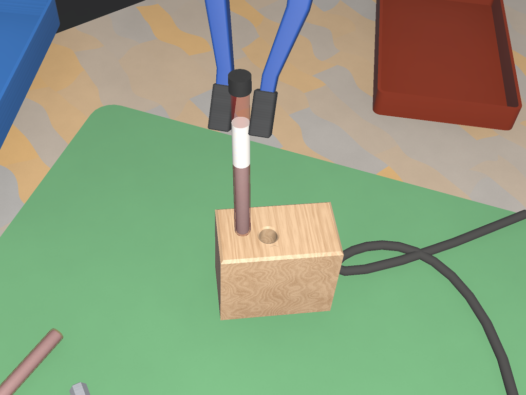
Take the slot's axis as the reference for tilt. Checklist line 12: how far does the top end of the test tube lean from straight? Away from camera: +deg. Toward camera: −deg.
5.0°
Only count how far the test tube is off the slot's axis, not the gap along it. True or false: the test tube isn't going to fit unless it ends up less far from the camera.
False
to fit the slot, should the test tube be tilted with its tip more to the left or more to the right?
left
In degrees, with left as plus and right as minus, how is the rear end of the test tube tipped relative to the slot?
+2.6°
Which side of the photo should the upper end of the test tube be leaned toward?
The right.
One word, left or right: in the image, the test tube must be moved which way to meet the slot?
right
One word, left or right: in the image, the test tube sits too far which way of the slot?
left
